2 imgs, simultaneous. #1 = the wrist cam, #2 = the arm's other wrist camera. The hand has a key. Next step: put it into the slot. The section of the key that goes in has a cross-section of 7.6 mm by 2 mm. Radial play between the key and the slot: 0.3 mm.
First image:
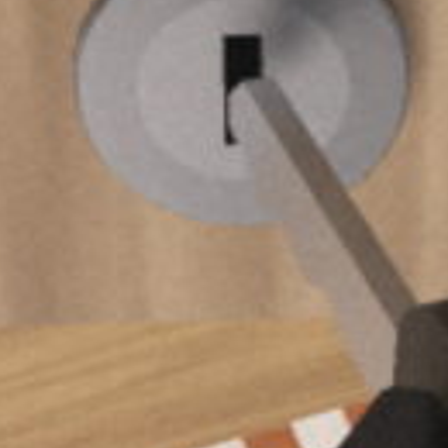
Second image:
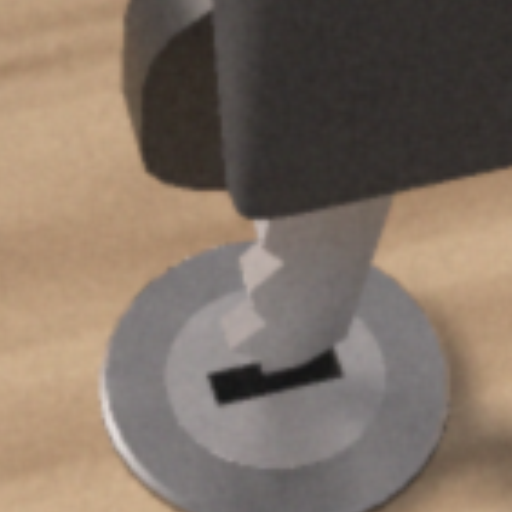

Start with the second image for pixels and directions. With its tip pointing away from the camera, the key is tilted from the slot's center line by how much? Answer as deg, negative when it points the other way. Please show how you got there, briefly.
If it were straight, the key would be seen about 35° from end-on
It's seen about 20° from end-on
Its tail end leans 35 - 20 = 15° closer to the camera, so its tip points farther from the camera
Answer: 15
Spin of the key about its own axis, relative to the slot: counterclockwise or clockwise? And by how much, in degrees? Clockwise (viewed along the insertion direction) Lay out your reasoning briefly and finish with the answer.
Across its tip, its midline runs from [258, 358] to [295, 350]
Matched to the slot, that would run from [258, 358] to [295, 350]
So it's rolled about 0°
Answer: 0°
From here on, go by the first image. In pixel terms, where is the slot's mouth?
[243, 90]
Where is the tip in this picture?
[244, 108]
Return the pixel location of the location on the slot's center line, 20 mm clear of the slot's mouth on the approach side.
[255, 274]
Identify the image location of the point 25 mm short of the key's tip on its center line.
[385, 340]
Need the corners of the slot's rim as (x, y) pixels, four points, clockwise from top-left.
[221, 34], [262, 33], [264, 144], [224, 145]
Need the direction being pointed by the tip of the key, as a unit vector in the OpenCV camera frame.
[-0.36, -0.62, 0.69]
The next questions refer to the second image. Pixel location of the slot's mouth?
[275, 375]
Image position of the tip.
[277, 354]
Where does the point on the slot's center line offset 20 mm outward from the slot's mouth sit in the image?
[279, 162]
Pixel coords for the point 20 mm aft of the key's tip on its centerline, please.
[308, 224]
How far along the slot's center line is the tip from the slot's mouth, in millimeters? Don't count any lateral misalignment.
2.2 mm
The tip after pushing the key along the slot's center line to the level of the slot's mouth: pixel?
[276, 375]
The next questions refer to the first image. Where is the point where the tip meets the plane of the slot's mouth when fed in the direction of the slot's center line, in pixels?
[243, 89]
